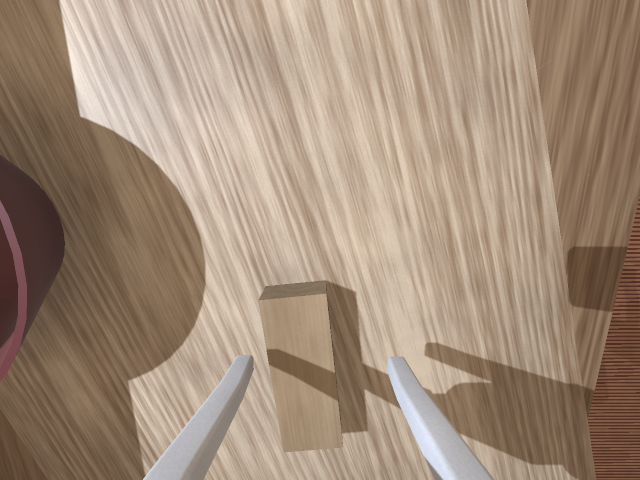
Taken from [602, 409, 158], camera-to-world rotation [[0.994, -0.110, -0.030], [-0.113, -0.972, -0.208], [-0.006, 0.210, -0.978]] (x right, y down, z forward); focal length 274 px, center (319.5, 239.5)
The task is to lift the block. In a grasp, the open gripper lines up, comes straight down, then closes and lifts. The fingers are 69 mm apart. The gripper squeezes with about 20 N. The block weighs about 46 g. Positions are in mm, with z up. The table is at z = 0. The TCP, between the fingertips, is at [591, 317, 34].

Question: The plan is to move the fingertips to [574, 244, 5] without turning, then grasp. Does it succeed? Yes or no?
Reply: No

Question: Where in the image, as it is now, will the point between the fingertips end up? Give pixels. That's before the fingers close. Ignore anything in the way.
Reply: [308, 432]
